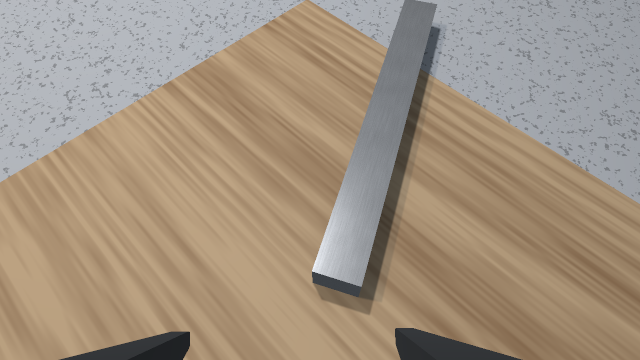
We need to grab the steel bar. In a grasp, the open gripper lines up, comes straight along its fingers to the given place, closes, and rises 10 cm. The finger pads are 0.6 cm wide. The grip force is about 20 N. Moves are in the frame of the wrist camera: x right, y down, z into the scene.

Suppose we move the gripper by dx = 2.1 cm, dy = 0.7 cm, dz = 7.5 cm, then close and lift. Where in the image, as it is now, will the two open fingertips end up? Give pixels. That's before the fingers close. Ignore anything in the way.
[275, 293] and [406, 292]

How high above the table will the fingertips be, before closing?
0.5 cm

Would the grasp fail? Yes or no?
Yes
